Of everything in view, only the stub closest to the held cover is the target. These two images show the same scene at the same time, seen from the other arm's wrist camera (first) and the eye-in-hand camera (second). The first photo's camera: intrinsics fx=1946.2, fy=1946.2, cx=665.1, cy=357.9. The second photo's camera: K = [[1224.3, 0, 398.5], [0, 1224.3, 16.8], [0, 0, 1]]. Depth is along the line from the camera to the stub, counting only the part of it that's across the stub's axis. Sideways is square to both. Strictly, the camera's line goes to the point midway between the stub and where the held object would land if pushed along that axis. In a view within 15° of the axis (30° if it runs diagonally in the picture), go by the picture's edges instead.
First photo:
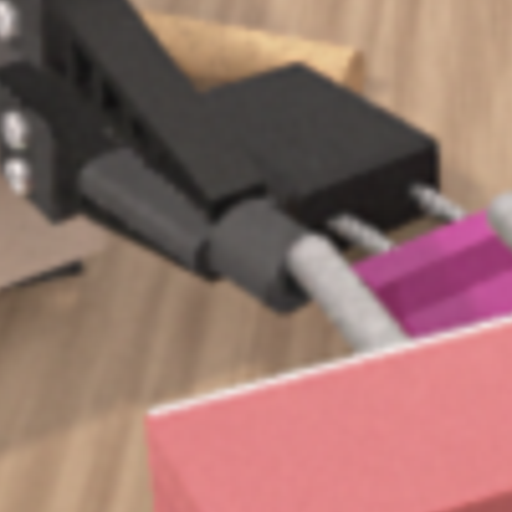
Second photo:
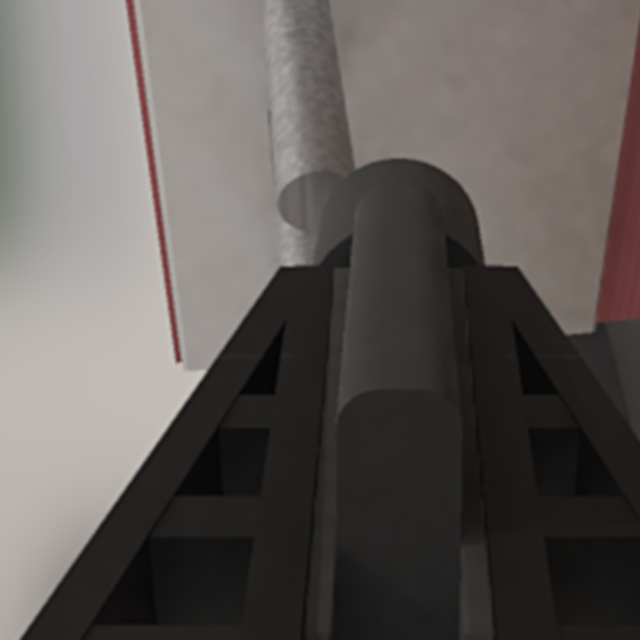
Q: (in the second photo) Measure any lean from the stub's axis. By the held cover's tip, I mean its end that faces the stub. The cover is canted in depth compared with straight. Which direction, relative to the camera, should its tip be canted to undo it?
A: Toward the camera
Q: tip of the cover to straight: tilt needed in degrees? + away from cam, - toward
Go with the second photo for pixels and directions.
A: -22°
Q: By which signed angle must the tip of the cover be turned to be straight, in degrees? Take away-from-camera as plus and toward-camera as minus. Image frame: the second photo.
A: -22°
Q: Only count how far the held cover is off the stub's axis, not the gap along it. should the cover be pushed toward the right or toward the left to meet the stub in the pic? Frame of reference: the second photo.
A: toward the left
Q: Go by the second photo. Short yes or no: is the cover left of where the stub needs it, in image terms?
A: No
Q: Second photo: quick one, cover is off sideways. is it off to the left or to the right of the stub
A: to the right
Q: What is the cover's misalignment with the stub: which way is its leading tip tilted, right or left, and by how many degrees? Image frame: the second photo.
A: Right, 5 degrees
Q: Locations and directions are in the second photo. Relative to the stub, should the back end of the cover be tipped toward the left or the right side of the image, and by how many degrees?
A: Toward the right side, 5 degrees
